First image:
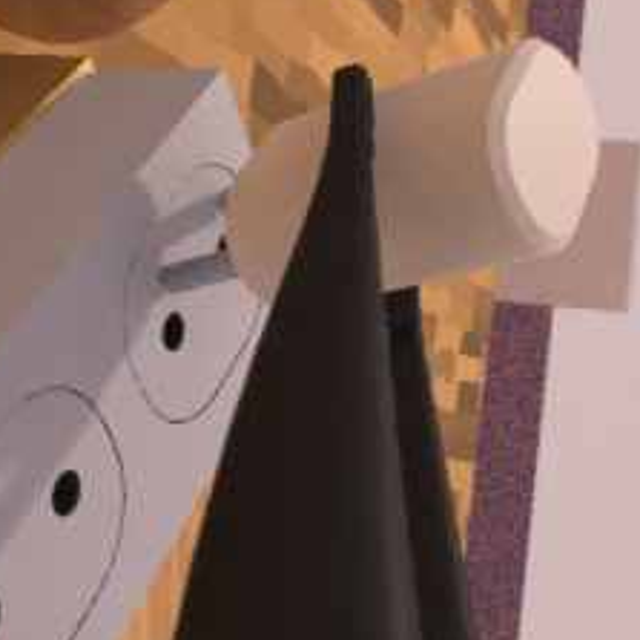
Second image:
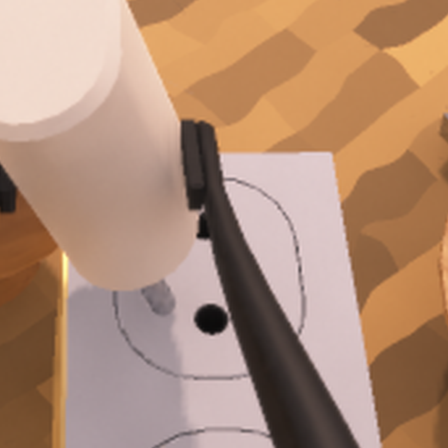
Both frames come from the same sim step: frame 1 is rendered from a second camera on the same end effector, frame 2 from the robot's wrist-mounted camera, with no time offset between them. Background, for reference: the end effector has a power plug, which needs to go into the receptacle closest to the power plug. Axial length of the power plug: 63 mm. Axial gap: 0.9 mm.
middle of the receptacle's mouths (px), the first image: [201, 290]
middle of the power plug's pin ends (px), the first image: [197, 240]
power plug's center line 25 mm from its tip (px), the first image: [323, 204]
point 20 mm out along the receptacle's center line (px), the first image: [316, 294]
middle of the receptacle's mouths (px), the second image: [207, 271]
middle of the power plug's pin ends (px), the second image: [162, 257]
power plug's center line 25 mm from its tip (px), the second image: [121, 183]
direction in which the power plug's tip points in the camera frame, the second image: [0.26, 0.55, 0.79]
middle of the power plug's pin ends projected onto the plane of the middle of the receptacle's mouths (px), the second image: [162, 260]
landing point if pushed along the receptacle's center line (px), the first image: [191, 240]

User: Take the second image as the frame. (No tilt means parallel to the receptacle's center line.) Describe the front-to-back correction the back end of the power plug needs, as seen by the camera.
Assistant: Leaning away from the camera

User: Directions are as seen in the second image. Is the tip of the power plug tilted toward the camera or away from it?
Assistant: away

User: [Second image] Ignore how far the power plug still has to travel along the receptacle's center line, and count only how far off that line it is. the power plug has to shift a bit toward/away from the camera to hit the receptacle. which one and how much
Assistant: toward, 1 mm

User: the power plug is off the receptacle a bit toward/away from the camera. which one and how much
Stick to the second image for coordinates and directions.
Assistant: away, 1 mm

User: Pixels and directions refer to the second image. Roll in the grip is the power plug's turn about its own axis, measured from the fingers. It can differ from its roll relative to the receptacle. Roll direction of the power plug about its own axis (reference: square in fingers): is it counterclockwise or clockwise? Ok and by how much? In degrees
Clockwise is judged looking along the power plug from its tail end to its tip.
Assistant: 0 deg

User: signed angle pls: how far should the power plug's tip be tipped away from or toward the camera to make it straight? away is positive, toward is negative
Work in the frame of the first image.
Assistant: -13°

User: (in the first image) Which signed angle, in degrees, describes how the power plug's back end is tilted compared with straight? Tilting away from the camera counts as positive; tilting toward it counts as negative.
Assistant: -13°
